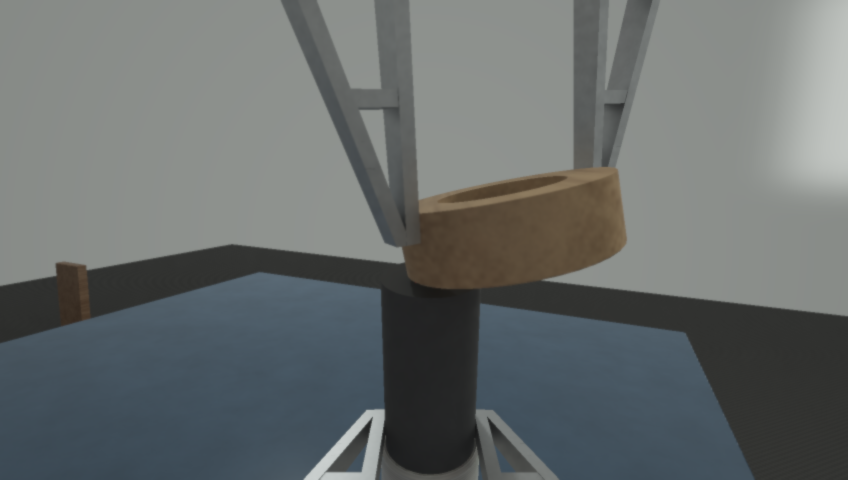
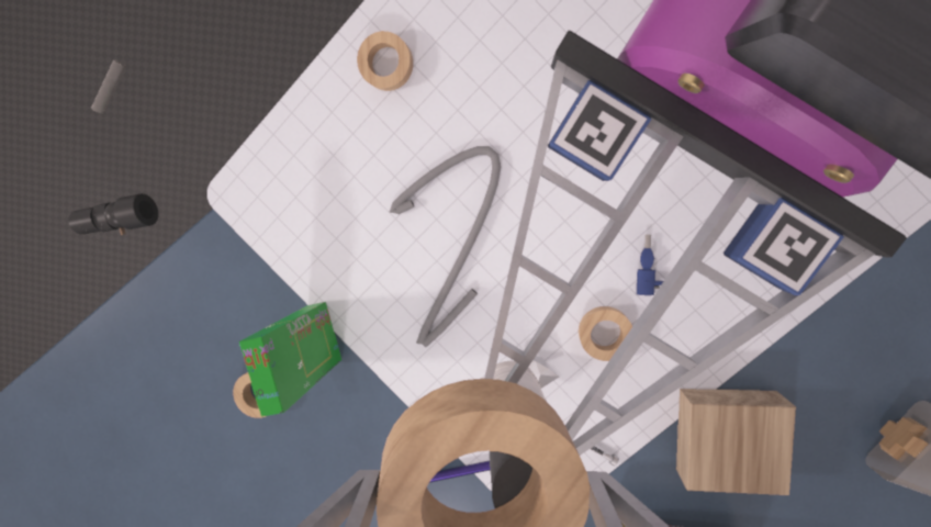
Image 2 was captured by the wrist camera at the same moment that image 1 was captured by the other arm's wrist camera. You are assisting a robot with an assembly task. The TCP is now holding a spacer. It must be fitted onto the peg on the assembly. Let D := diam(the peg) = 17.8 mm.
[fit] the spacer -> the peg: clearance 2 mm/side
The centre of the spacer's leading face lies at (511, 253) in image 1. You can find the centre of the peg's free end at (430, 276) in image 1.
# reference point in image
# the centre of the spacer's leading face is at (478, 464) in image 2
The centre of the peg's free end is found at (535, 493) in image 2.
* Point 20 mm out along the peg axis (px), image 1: (431, 163)
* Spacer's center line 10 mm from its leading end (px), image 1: (501, 197)
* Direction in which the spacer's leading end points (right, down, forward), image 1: [0.20, 0.97, 0.17]
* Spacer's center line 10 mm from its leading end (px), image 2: (484, 501)
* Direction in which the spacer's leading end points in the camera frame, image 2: [-0.08, -0.25, 0.96]
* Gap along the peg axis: 4.5 mm
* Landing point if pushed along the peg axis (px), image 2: (477, 454)
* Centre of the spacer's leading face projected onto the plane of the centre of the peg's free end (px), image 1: (510, 277)
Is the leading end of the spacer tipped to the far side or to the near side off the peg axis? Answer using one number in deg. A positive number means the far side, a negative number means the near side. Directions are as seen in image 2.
-13.4
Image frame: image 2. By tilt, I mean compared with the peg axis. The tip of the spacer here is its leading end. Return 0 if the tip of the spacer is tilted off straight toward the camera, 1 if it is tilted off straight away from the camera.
0
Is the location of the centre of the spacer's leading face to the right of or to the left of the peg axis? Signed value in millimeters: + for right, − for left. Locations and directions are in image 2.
-10.5
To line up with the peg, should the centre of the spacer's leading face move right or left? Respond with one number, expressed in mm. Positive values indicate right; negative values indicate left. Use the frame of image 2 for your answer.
10.5
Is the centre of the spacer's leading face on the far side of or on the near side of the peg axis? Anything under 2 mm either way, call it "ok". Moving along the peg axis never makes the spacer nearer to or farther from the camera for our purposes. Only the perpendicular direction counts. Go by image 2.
Near side
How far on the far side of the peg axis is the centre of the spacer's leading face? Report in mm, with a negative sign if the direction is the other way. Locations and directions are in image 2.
-9.3
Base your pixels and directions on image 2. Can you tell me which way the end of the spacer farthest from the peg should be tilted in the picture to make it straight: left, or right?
Left
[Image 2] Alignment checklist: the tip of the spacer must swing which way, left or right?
right
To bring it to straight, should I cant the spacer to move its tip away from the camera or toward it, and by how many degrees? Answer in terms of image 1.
Tip away from the camera, 6.6°
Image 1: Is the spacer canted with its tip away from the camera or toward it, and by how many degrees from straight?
Tip toward the camera, 6.6°
